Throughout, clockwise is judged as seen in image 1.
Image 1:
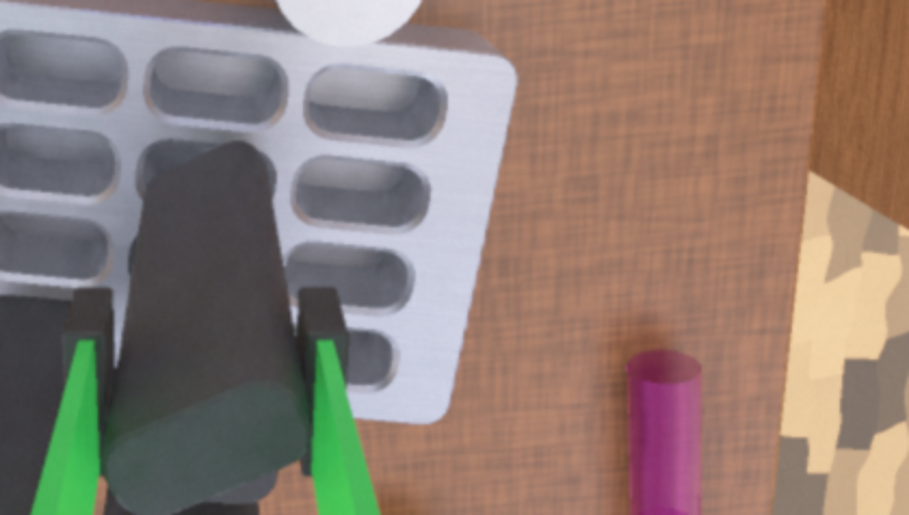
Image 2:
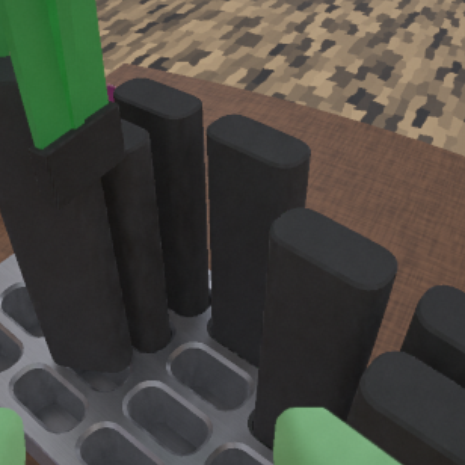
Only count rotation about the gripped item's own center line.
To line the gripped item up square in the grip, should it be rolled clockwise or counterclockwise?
clockwise
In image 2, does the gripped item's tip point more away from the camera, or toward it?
away
